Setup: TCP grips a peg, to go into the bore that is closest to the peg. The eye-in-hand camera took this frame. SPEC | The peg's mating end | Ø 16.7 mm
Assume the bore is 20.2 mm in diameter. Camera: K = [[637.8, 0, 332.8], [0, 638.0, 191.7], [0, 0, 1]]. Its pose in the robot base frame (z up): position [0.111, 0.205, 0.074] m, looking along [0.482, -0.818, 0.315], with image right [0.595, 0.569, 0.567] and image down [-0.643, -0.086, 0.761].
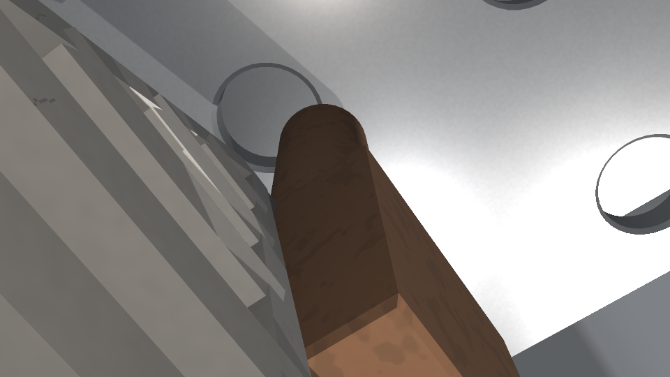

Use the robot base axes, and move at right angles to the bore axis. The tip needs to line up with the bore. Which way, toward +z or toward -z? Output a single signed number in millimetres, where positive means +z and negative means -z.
-9.4
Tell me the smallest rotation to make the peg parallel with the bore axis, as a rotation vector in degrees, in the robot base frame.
[-1, -1, 0]
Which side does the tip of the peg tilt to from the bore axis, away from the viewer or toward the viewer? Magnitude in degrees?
1° toward
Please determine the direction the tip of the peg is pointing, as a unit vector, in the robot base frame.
[0.68, -0.73, -0.02]
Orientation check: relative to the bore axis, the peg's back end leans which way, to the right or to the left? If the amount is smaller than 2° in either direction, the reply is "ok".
ok
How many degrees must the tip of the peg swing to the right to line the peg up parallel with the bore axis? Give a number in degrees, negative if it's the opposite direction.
1
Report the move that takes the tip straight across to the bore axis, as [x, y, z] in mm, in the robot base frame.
[-4.8, -4.4, -9.4]
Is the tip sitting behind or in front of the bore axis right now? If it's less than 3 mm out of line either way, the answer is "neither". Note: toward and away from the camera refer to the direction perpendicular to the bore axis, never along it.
neither
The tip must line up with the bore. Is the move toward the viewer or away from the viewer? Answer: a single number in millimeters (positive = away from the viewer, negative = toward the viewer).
-2.3
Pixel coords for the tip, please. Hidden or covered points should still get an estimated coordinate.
[323, 143]
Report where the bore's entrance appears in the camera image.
[268, 119]
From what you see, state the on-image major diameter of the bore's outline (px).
105
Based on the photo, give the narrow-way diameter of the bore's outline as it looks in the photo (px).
99
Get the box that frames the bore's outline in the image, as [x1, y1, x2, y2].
[215, 67, 319, 168]
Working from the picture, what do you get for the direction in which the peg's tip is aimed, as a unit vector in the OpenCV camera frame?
[-0.03, -0.39, 0.92]
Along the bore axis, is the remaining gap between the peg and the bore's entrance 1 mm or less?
No
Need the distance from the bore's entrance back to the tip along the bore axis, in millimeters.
3.1
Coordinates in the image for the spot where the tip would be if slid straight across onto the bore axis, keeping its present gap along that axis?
[266, 124]
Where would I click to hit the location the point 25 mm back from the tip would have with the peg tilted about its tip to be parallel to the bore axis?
[323, 192]
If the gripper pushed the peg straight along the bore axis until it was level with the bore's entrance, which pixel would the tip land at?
[323, 139]
